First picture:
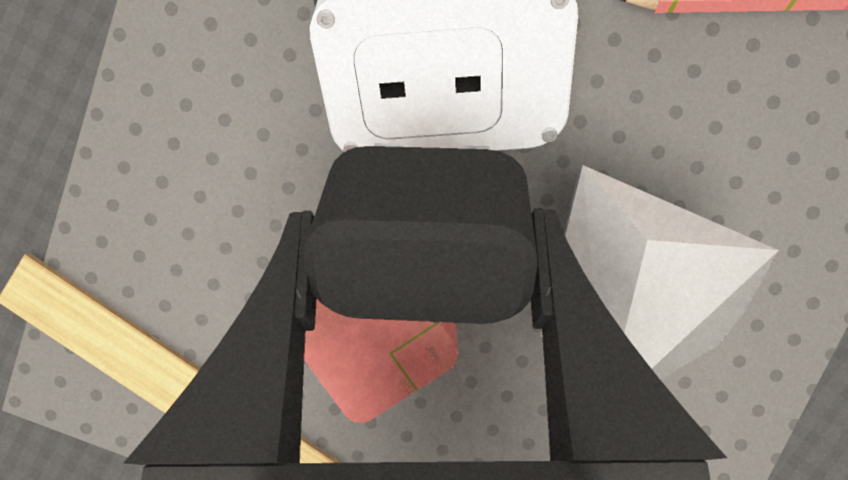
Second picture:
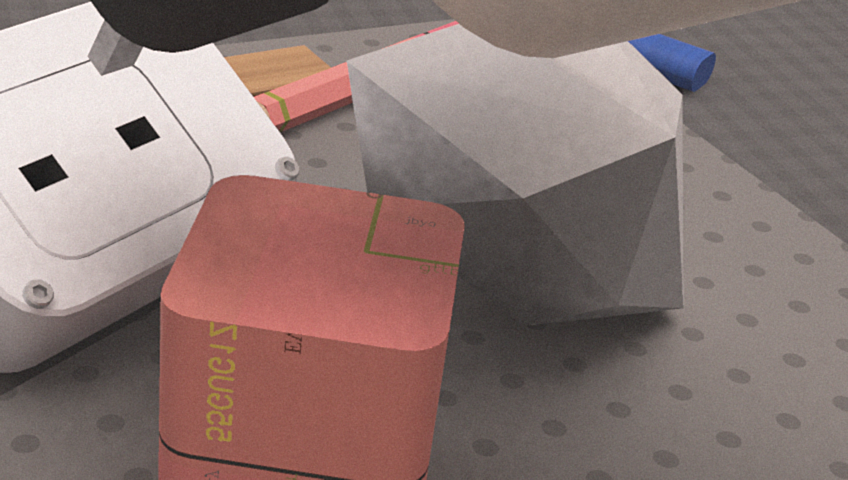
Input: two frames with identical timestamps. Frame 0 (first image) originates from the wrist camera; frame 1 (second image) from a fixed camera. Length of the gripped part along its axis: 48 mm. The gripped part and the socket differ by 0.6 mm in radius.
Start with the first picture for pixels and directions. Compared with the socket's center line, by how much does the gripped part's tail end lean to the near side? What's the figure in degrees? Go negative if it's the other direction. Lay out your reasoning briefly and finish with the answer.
Tip at (431, 150)
30 mm back along its center line: (424, 224)
If it were straight, that would be at (434, 231)
The difference has a component of 7.0 px to the near side
At about 3.5 px/mm, that's 7.0 / 3.5 = 2.0 mm
Its tail end leans asin(2.0 / 30) = 4° that way, so its tip points to the far side
=> 4

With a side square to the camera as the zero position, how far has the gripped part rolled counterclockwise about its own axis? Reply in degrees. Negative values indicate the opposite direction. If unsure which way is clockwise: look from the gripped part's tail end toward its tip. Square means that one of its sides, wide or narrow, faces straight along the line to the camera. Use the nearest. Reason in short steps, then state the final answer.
Across its tip, its midline runs from (375, 149) to (488, 152)
Square to the camera, that would run from (375, 145) to (488, 156)
So it's rolled about 5° counterclockwise
=> 5

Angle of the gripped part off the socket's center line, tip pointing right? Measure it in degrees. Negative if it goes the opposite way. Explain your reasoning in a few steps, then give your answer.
Tip at (431, 150)
30 mm back along its center line: (424, 224)
If it were straight, that would be at (434, 231)
The difference has a component of 9.7 px left
At about 4.71 px/mm, that's 9.7 / 4.71 = 2.1 mm
Its tail end leans asin(2.1 / 30) = 4° that way, so its tip points right
=> 4

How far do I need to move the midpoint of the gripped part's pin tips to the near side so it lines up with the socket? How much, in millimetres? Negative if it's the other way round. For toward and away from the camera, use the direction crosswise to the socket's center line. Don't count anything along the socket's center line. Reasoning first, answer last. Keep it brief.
The first picture: tip at (431, 150), socket at (430, 87)
The second picture: tip at (165, 45), socket at (92, 152)
Let g be the gap along the axis, d the offset away from the first picture's camera, and s the offset to the right in the first picture
s ≈ -0.2 mm
In the first picture it looks 15.3 mm out along the axis: 0.48 g + 0.88 d = 15.3
In the second picture it looks 20.9 mm out along the axis: 0.64 g - 0.35 d + 0.69 s = 20.9
Solving: g = 32.6 mm, d = -0.4 mm
=> -0.4

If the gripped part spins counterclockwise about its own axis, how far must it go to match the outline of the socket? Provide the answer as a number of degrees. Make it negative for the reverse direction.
4

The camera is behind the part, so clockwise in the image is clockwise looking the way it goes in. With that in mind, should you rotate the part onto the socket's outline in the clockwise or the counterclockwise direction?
Rotate it in the counterclockwise direction.

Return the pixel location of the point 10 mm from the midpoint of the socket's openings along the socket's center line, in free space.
(430, 105)

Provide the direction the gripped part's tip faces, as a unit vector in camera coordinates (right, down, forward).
[0.06, -0.63, 0.77]

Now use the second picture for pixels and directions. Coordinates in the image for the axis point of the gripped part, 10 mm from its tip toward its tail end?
(185, 6)

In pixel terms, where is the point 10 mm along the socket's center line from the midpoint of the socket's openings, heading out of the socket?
(113, 122)

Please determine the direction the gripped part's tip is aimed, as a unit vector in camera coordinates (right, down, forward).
[-0.46, 0.50, 0.73]

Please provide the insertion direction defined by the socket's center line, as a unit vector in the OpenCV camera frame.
[-0.54, 0.47, 0.69]

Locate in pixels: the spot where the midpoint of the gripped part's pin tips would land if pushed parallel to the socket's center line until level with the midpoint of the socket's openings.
(90, 150)

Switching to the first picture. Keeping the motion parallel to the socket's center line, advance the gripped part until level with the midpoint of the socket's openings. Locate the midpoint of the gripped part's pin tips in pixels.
(429, 85)

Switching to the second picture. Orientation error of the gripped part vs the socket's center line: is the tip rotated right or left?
Right

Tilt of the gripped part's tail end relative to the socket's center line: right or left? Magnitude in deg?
Left, 5°
